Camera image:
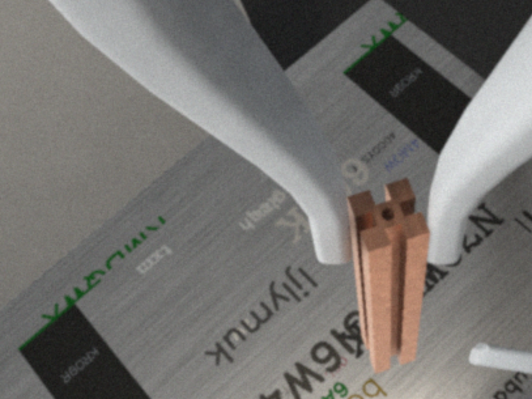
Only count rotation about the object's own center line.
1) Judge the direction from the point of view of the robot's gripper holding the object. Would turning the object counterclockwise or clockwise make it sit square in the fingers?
Clockwise

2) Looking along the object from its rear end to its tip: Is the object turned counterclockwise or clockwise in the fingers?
Counterclockwise

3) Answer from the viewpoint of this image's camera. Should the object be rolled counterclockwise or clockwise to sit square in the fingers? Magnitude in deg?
Clockwise, 20°

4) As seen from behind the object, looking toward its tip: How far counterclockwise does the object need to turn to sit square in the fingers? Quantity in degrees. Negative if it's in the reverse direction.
-20
